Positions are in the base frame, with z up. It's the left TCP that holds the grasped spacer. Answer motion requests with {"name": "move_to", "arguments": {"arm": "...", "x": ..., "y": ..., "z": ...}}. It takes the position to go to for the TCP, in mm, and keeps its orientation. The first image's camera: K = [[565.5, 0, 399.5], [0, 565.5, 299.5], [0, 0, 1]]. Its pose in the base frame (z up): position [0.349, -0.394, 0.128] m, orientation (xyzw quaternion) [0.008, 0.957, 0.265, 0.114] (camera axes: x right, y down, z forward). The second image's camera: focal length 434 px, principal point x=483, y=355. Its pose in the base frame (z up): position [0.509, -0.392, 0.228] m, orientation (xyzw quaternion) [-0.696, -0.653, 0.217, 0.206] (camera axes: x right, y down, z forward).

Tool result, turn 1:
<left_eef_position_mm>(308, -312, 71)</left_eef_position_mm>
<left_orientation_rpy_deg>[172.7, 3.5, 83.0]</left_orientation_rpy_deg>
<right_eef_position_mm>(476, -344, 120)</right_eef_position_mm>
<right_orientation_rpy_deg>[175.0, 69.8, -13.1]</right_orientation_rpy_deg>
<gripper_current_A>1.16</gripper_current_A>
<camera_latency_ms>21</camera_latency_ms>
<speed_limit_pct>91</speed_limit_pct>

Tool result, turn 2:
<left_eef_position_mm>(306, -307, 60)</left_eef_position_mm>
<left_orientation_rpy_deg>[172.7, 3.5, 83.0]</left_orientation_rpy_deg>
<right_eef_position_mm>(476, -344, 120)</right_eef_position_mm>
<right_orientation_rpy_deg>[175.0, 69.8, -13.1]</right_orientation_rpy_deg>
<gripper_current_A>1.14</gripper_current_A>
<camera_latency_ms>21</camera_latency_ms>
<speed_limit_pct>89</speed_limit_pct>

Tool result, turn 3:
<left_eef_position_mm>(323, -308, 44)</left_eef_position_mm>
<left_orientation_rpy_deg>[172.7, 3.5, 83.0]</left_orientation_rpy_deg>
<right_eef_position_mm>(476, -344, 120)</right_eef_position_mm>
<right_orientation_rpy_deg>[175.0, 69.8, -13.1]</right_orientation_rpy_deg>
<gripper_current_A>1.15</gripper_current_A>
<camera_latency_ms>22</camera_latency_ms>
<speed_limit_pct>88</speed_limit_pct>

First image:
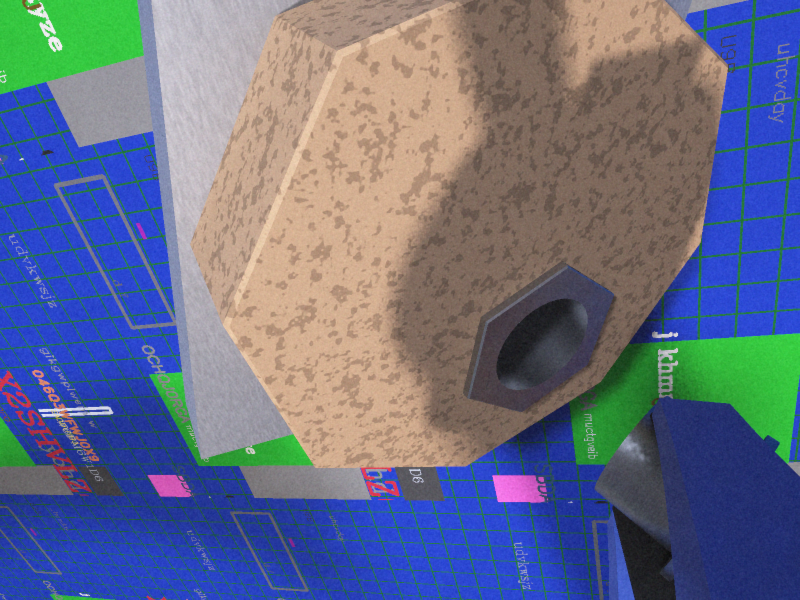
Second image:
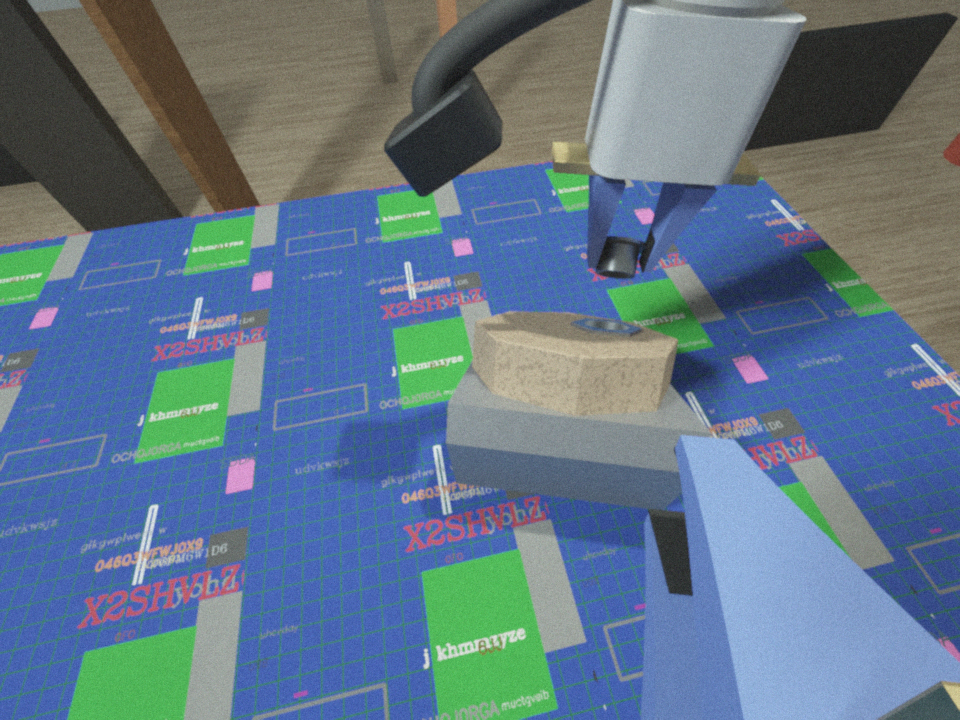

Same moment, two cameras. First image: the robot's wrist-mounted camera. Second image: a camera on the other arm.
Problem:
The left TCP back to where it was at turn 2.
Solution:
{"name": "move_to", "arguments": {"arm": "left", "x": 306, "y": -307, "z": 60}}
